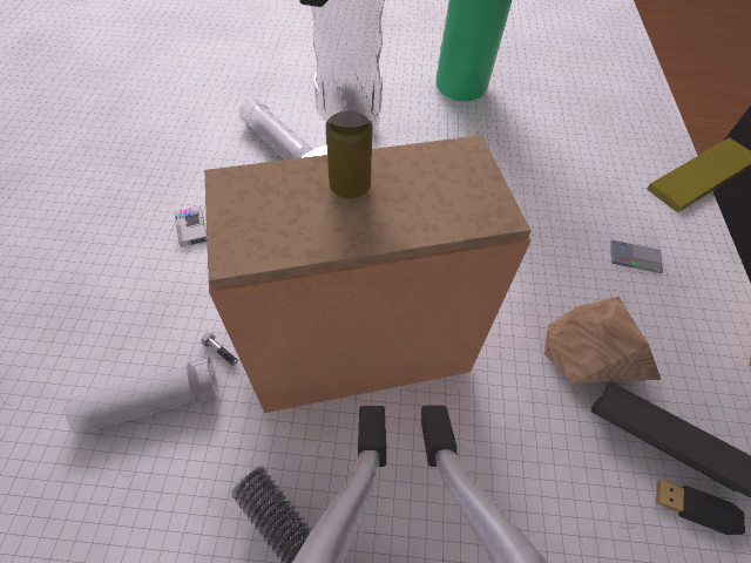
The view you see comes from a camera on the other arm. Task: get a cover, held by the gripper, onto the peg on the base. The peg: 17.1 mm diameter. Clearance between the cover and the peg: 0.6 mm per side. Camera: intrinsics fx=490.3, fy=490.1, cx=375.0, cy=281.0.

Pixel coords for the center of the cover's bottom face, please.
(348, 104)
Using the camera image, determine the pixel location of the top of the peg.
(348, 122)
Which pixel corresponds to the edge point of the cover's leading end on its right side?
(381, 104)
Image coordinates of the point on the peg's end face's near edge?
(349, 135)
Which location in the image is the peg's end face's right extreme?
(368, 122)
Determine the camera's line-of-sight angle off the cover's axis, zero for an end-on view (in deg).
49
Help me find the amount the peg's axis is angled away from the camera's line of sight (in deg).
52
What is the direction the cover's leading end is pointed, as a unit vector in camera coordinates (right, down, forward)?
[-0.04, 0.49, 0.87]
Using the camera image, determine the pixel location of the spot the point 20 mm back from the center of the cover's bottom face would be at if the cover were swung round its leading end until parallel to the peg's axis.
(347, 52)
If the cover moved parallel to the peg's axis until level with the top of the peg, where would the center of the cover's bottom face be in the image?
(348, 110)
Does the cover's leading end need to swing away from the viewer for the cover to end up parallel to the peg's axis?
No
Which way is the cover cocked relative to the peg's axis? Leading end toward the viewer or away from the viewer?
Away
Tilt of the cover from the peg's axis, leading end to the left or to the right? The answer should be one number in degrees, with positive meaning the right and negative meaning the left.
0
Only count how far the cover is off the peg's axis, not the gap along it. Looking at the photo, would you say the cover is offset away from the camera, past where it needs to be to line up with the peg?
Yes
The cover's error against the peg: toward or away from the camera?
Away
